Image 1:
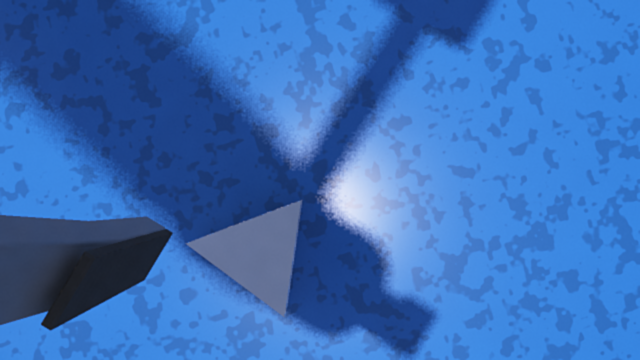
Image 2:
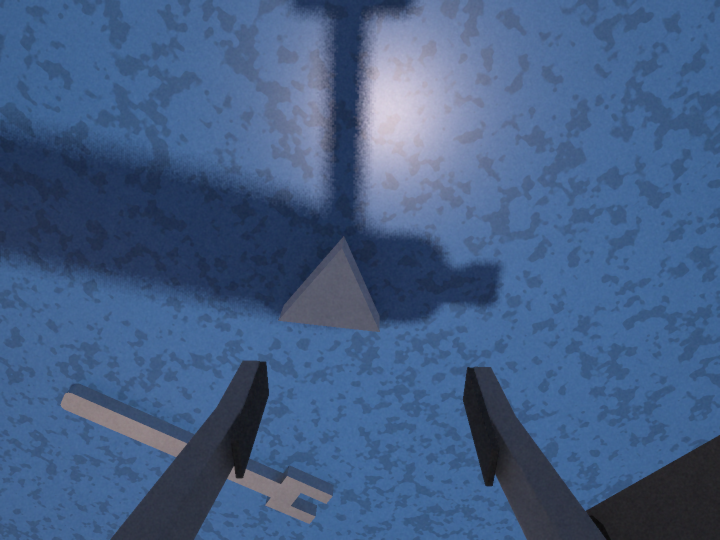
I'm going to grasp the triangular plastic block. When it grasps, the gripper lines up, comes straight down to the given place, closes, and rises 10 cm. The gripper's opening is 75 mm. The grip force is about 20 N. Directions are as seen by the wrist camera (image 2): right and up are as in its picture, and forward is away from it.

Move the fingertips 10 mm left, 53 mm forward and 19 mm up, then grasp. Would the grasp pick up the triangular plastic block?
No

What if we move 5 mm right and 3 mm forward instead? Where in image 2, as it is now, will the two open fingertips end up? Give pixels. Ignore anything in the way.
(283, 376) and (476, 381)

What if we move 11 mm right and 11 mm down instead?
(297, 407) and (494, 413)
